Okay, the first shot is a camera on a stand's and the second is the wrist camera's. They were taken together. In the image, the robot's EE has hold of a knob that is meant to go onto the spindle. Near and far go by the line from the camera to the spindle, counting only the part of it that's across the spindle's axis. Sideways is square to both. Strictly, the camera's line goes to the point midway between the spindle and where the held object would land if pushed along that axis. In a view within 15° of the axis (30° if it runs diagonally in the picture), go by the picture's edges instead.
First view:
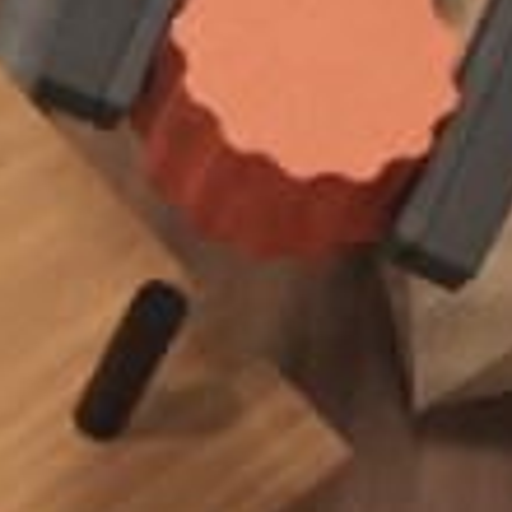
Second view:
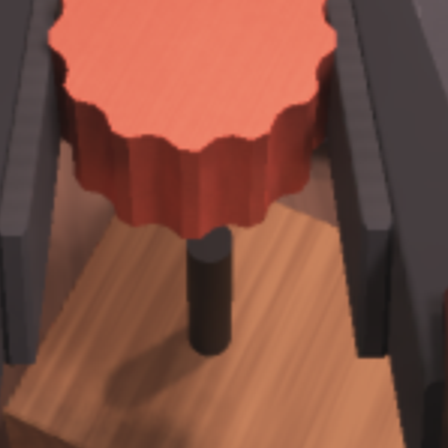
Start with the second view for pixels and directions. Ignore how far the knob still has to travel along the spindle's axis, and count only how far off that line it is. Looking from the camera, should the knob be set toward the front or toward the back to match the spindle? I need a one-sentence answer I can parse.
It should be set toward the back.
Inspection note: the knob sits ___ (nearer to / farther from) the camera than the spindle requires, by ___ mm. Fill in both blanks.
Nearer to, 3 mm
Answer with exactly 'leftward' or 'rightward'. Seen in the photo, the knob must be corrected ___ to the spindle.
rightward
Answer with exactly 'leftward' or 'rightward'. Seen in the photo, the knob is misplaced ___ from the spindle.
leftward
